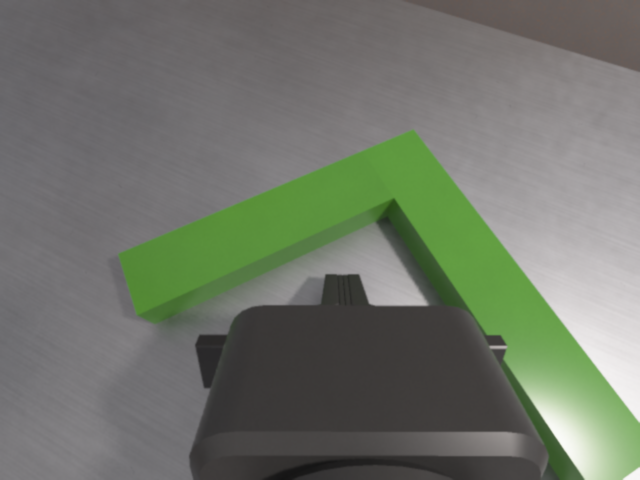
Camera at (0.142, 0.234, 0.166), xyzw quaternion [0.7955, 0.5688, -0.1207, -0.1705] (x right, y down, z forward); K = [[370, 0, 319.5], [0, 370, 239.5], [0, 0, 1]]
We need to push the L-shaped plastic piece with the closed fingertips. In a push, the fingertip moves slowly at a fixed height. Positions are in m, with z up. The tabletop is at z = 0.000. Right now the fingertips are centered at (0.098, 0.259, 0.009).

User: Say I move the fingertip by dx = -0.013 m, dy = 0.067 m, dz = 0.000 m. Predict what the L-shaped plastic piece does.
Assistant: It slides along with almost no turn.

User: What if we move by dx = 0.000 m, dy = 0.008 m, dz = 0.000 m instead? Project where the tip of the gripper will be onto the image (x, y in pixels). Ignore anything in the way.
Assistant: (359, 276)

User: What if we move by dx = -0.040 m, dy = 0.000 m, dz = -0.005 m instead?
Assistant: (313, 211)

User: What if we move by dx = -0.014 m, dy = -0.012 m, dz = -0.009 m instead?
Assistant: (307, 270)
